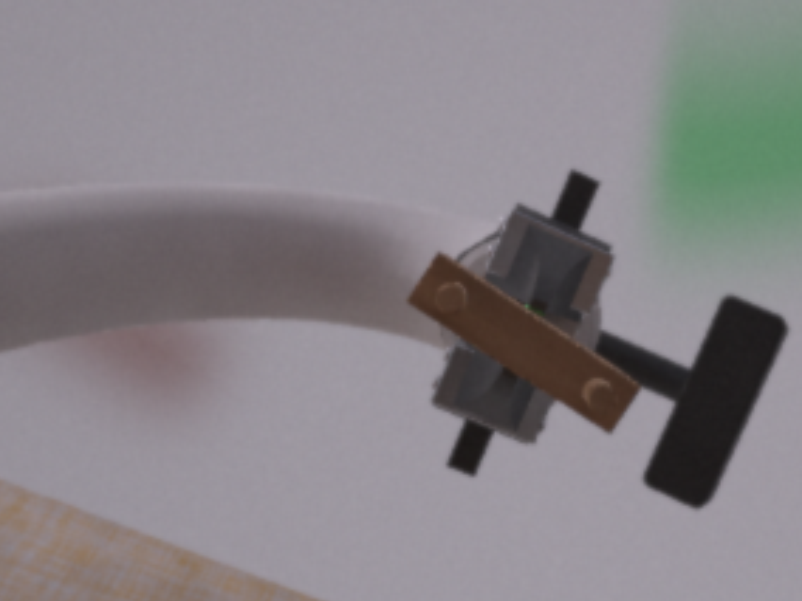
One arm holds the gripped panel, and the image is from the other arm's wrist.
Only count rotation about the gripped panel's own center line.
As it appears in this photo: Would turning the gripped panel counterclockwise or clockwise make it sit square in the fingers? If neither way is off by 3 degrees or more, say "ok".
counterclockwise
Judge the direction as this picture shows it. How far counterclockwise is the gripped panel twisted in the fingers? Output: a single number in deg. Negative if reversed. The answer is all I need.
-10.3
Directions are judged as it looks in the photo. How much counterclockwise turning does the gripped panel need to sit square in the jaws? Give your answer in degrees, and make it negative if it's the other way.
10.3
